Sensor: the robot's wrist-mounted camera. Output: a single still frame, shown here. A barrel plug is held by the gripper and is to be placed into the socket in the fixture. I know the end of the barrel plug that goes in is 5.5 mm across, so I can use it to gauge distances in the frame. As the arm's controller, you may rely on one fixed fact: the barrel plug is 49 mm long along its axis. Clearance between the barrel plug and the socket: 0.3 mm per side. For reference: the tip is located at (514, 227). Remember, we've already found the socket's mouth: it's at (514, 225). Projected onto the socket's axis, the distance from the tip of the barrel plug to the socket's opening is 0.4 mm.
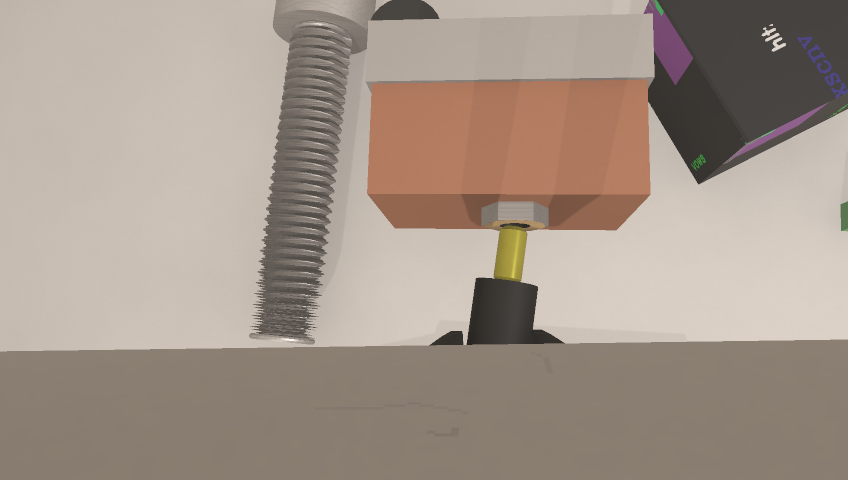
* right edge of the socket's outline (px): (530, 225)
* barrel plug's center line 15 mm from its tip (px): (504, 303)
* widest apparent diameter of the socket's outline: 31 px
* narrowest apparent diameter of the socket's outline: 6 px
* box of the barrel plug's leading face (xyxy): [504, 225, 523, 229]
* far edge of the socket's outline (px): (514, 228)
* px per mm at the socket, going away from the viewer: 1.0
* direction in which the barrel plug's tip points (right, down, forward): [0.15, -0.98, 0.14]
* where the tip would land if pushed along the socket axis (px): (514, 225)
